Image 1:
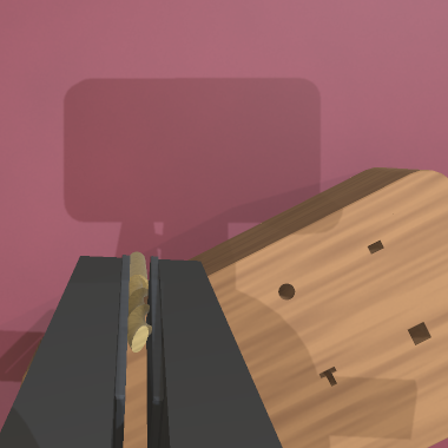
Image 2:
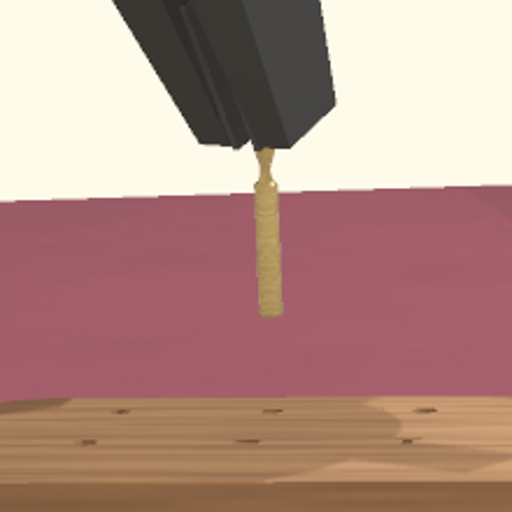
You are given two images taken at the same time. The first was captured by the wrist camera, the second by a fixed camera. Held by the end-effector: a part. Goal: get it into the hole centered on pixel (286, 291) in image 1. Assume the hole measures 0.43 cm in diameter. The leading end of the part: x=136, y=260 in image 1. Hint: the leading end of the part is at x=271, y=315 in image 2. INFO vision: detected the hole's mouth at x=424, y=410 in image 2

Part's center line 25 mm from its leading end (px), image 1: x=137, y=287
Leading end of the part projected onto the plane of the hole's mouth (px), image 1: x=136, y=250
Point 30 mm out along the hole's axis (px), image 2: x=420, y=231
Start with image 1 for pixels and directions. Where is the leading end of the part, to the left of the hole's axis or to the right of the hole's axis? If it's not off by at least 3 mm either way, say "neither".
Left
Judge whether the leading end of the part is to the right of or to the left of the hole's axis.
Left
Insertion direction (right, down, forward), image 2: [0.01, 0.99, 0.16]
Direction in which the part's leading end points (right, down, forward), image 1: [0.02, -0.03, 1.00]
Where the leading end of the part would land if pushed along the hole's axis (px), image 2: x=273, y=381
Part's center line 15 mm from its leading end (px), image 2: x=267, y=231
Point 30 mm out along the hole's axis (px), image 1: x=331, y=330
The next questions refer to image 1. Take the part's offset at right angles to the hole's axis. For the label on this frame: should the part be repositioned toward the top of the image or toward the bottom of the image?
Bottom
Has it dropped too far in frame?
No
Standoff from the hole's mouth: 11.8 mm
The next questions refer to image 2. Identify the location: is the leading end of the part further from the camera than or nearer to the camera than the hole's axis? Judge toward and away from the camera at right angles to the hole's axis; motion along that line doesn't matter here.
Further
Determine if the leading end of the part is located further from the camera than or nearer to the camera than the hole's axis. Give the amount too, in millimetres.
31.0 mm further
